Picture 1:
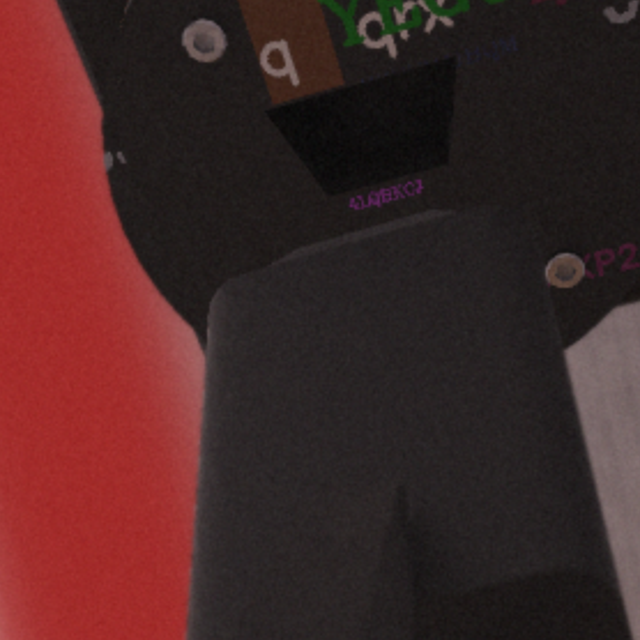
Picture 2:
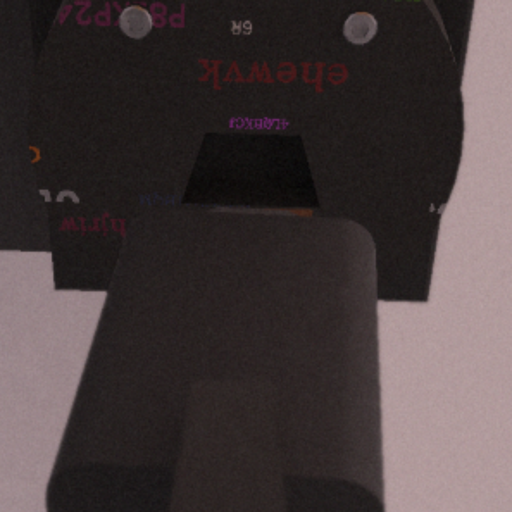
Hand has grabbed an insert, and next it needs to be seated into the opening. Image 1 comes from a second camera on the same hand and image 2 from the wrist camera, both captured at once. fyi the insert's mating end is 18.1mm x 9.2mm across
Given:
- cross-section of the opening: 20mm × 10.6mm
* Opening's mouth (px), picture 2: [251, 170]

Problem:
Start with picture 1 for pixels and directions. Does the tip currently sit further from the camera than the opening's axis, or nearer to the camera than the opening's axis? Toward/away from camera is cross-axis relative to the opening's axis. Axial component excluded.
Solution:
Further

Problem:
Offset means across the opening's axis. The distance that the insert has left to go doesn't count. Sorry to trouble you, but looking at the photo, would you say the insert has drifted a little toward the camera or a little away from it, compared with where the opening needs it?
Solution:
away

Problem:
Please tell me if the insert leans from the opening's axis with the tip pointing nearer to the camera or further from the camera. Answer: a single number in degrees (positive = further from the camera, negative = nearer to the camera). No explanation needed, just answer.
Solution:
-1
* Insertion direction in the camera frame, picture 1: [0.01, -0.68, 0.74]
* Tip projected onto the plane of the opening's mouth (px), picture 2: [256, 155]
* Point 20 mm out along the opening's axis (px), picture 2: [248, 240]
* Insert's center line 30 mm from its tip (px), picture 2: [235, 364]
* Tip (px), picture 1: [373, 259]
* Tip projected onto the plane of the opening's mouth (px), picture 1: [375, 155]
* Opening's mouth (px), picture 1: [374, 133]
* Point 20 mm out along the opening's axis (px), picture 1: [373, 225]
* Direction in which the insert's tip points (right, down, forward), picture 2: [0.09, -0.65, 0.76]
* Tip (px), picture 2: [253, 232]
